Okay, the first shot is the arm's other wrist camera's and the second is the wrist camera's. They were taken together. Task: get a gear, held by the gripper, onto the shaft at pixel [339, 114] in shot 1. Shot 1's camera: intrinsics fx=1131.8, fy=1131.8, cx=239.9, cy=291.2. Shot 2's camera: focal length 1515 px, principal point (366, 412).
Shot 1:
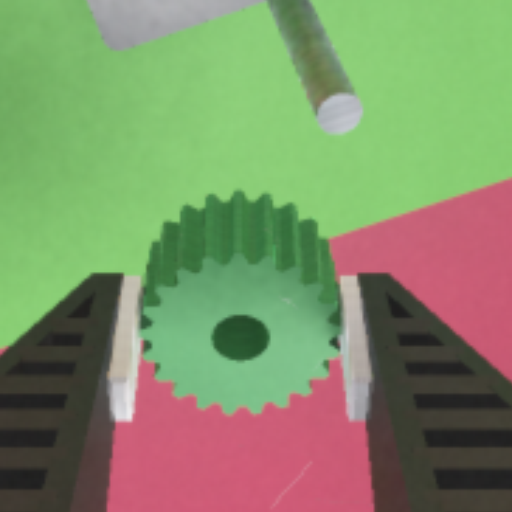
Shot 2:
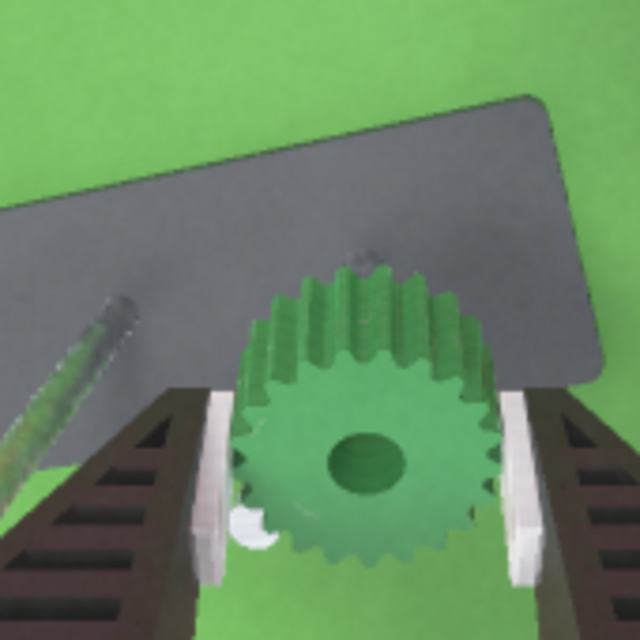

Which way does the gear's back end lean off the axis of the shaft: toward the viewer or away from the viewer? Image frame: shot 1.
Toward
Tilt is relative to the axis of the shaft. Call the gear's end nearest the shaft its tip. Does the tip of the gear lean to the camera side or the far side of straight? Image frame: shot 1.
It leans to the far side, by 8°.
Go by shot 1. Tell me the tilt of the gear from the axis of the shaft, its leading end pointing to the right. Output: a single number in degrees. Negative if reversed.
8
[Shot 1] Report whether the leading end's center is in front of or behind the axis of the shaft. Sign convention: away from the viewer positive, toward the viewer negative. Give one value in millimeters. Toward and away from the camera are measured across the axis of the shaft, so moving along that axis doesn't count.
15.9
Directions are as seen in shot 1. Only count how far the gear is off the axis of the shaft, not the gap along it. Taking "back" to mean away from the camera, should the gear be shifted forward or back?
forward
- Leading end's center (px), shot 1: (240, 271)
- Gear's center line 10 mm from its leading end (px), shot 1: (240, 317)
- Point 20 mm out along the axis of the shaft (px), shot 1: (384, 213)
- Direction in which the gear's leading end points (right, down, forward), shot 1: [0.00, -0.58, 0.82]
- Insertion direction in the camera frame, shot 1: [-0.17, -0.64, 0.75]
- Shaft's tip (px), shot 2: (253, 526)
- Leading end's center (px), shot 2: (366, 375)
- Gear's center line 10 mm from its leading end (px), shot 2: (366, 437)
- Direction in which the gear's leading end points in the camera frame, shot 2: [0.00, -0.58, 0.82]
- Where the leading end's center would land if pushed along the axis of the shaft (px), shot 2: (371, 362)
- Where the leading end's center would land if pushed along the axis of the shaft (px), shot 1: (237, 259)
